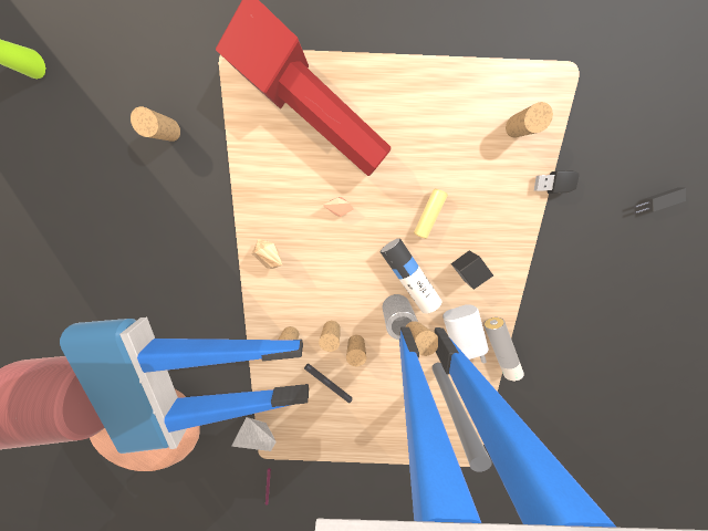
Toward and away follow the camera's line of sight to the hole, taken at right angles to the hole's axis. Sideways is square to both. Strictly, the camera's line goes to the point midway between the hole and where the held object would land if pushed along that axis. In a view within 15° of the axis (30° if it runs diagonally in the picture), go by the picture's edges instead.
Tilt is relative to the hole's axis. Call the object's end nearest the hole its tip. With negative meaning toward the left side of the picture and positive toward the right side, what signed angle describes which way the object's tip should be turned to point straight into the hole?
+11.7°
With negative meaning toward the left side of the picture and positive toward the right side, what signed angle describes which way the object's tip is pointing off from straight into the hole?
-11.7°
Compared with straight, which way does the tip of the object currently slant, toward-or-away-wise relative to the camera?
Away from the camera
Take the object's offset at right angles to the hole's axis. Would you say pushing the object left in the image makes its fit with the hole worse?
No
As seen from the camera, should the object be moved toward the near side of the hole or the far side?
near
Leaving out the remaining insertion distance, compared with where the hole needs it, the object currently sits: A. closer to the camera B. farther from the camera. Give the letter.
B
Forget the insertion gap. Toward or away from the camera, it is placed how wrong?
Too far away from the camera
